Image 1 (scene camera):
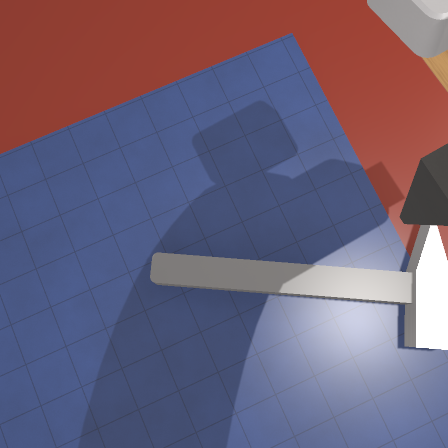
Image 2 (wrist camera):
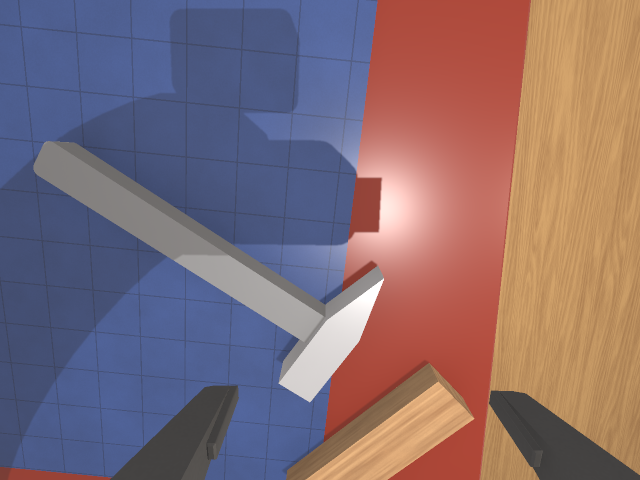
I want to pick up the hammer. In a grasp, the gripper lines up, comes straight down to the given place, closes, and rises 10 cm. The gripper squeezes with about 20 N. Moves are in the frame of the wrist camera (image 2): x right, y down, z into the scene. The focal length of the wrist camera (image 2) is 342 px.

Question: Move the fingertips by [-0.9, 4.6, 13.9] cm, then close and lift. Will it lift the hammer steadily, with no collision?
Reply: No

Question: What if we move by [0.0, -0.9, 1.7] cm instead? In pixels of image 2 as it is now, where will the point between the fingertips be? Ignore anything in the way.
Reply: [356, 344]
